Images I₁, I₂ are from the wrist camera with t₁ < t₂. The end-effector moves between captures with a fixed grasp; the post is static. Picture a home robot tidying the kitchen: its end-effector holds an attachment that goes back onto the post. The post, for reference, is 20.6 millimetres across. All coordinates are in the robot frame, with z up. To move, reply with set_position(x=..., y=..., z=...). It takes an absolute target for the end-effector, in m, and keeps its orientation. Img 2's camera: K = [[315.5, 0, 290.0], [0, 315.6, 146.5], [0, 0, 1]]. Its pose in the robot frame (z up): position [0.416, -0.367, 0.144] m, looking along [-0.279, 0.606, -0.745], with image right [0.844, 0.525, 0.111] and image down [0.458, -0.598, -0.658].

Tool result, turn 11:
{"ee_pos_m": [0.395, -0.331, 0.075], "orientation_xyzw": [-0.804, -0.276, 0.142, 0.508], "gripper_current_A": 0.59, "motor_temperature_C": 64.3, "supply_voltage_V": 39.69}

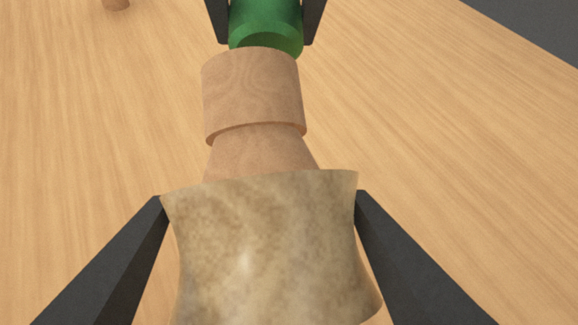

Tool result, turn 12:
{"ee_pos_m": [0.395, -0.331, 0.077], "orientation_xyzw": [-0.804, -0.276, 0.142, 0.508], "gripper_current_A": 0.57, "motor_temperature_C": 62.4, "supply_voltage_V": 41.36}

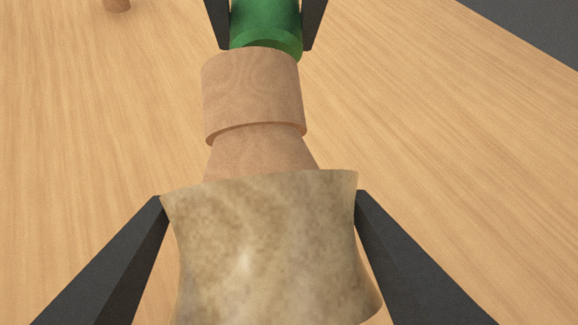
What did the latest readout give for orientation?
[-0.804, -0.276, 0.142, 0.508]
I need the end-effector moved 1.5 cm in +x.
set_position(x=0.410, y=-0.331, z=0.077)
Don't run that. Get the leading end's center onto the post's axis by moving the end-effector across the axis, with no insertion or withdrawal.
set_position(x=0.398, y=-0.327, z=0.073)
